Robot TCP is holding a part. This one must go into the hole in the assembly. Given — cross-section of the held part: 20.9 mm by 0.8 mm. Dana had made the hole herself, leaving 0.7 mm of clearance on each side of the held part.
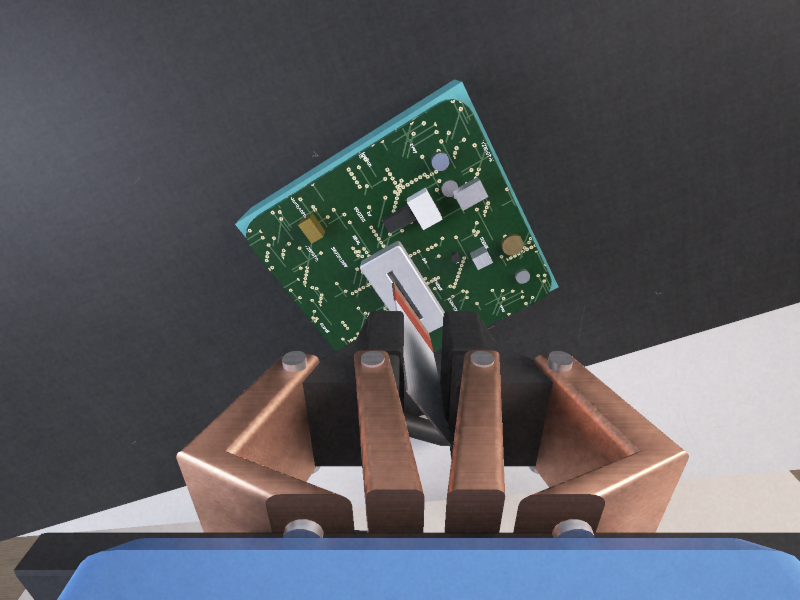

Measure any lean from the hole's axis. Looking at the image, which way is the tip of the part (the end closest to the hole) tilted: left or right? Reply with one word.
left

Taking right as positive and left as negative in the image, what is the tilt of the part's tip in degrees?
-4°

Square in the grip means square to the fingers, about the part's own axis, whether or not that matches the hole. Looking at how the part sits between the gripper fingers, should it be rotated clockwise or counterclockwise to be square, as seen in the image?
Clockwise

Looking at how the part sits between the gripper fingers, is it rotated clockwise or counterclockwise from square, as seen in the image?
Counterclockwise

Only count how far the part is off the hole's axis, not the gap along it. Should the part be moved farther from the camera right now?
Yes

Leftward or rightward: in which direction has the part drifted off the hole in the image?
Rightward
